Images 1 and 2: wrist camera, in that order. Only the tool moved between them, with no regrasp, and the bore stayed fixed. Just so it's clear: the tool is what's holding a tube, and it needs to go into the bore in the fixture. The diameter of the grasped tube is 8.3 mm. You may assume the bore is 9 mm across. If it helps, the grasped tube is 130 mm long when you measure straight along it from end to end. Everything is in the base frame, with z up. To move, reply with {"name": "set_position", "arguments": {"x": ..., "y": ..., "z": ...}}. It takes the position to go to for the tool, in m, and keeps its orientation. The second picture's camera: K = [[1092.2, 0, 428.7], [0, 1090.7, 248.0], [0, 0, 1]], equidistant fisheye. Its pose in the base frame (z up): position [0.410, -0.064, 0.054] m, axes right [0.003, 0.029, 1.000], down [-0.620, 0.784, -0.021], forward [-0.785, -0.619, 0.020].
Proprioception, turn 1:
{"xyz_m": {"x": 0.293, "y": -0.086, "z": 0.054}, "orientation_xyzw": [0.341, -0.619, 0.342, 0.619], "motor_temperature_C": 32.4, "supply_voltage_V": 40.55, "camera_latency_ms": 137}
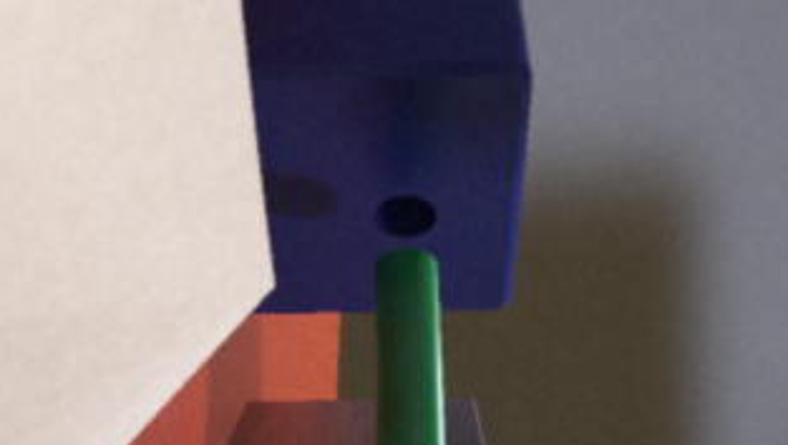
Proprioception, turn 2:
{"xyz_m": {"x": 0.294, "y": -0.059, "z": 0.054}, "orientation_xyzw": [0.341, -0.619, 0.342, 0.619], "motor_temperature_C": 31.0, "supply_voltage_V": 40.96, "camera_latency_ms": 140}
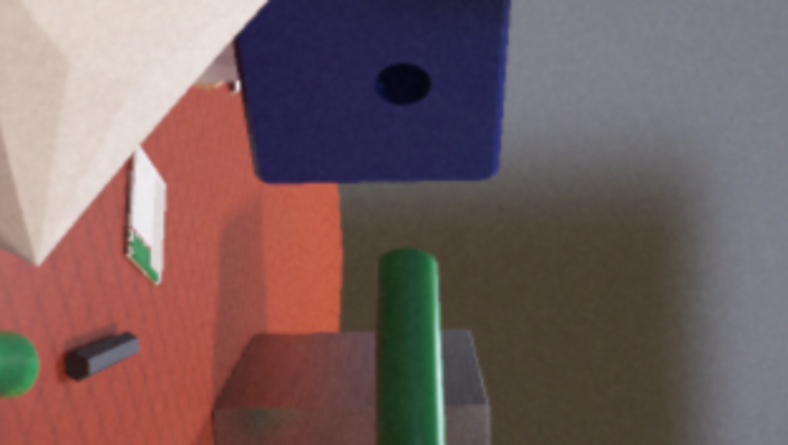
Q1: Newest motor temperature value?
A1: 31.0 C
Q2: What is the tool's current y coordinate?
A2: -0.059 m
